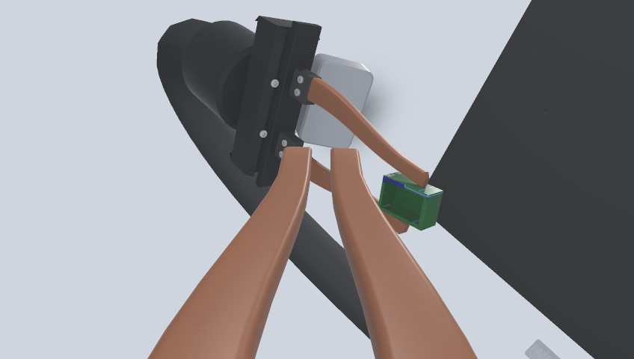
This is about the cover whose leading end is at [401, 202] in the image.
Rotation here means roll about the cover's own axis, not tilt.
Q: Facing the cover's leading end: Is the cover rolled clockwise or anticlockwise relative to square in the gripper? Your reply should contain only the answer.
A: anticlockwise
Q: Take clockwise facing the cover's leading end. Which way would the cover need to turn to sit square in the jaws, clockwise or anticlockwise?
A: clockwise
